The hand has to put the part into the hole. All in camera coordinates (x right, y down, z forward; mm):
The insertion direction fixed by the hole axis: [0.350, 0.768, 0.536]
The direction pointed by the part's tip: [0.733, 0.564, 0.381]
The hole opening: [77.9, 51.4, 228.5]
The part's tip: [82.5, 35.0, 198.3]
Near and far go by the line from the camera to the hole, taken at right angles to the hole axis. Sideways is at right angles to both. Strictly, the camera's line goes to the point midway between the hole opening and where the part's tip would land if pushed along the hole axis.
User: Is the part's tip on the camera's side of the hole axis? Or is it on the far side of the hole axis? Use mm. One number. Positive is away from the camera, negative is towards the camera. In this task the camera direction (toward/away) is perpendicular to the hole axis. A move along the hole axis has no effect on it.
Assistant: -13.3
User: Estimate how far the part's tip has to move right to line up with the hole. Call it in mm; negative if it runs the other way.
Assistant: -16.9
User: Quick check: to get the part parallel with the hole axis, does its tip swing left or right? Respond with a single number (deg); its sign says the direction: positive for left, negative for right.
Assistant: +26
